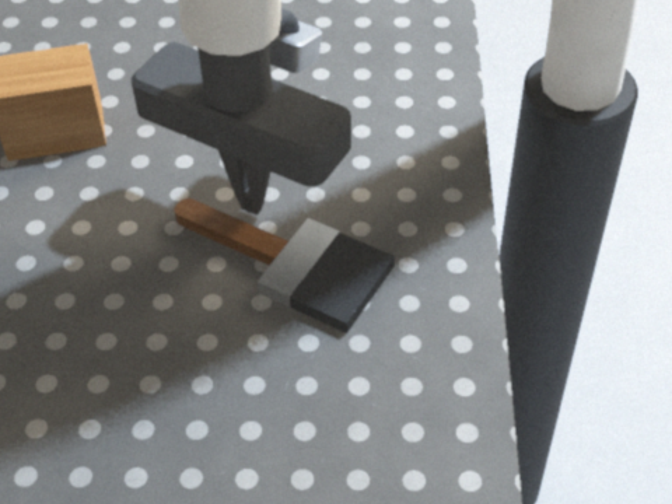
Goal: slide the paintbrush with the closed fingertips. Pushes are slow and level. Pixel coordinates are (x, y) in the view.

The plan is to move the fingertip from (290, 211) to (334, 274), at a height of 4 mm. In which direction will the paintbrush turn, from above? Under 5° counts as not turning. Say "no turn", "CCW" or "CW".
CW
